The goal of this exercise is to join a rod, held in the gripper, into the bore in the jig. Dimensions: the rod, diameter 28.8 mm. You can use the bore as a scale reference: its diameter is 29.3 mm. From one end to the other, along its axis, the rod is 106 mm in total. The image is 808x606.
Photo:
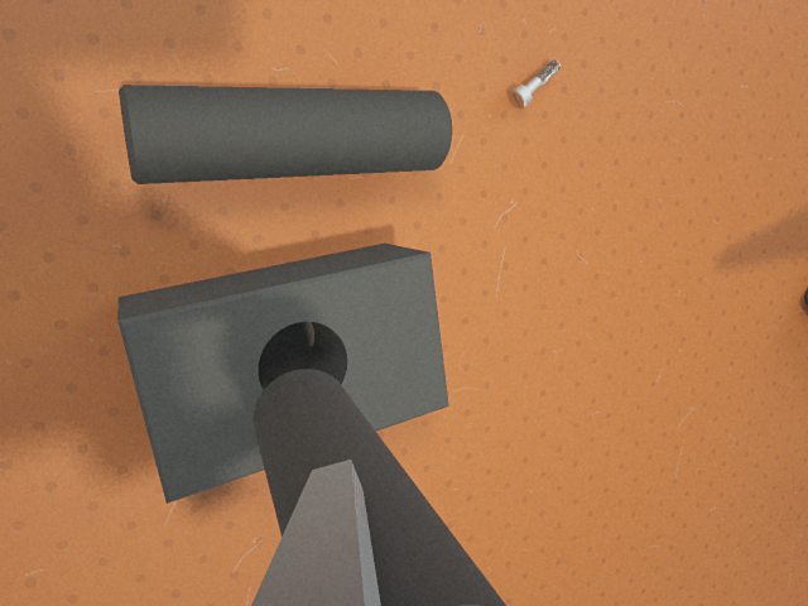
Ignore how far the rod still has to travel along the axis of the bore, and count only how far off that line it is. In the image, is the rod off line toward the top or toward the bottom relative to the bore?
Toward the bottom

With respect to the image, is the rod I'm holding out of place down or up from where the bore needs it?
down

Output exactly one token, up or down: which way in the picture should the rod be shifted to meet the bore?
up

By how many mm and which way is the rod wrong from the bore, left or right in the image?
5 mm left

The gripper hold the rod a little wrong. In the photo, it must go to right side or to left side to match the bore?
Right side

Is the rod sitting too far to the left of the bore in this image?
Yes

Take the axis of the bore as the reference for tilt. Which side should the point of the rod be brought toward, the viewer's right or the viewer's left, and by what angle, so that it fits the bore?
The viewer's left, 6°

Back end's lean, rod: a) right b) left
b

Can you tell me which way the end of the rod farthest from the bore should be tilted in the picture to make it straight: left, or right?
Right
